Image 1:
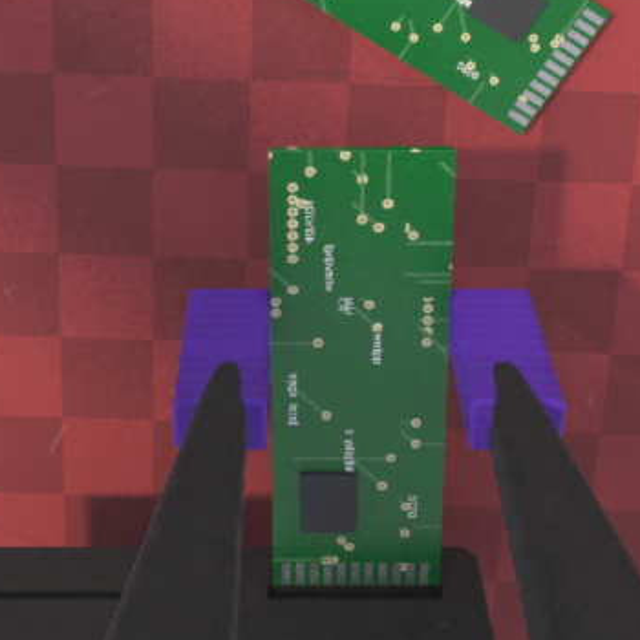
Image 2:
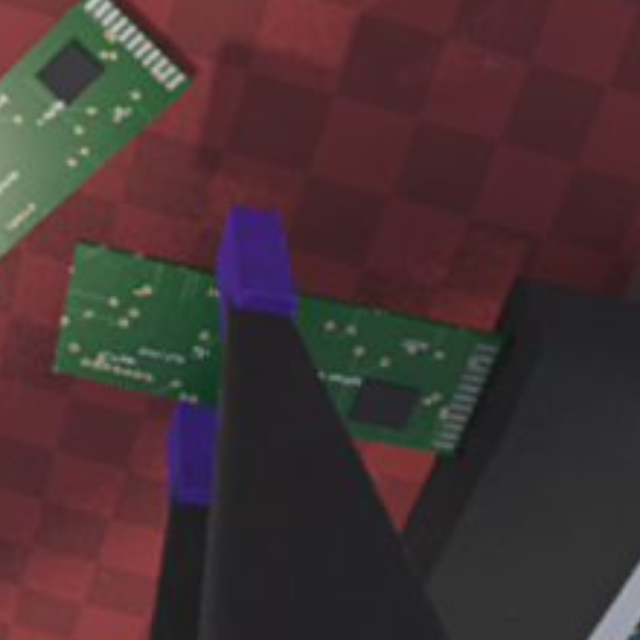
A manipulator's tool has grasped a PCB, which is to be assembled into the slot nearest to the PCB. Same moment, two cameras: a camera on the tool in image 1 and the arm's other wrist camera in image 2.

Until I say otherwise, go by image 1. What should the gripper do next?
It's lined up and straight, so push it straight in.
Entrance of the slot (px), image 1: [355, 591]
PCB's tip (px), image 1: [355, 582]
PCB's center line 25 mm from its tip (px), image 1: [357, 434]
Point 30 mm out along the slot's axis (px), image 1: [358, 413]
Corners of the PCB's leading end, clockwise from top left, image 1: [273, 578], [437, 578], [439, 586], [273, 586]
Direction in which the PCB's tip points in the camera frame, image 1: [0.00, 0.96, 0.28]
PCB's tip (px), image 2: [477, 397]
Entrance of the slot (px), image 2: [485, 399]
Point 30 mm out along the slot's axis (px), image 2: [309, 362]
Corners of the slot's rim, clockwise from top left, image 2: [512, 329], [515, 340], [459, 463], [456, 452]
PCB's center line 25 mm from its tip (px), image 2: [330, 367]
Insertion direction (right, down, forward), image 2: [0.97, 0.23, -0.02]
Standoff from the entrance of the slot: 1.5 mm
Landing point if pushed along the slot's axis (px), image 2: [485, 398]
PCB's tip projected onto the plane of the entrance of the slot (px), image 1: [355, 591]
